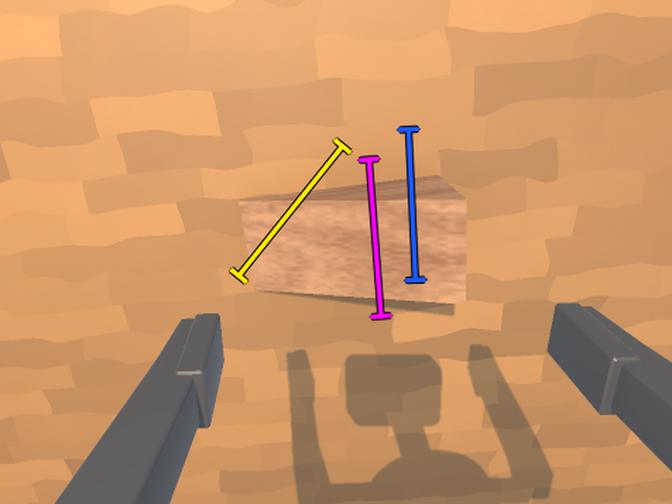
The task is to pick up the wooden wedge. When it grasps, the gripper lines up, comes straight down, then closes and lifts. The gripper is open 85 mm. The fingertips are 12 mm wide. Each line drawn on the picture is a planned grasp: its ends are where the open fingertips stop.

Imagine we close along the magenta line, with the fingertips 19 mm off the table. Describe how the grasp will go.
It's held firmly, and lifts cleanly.
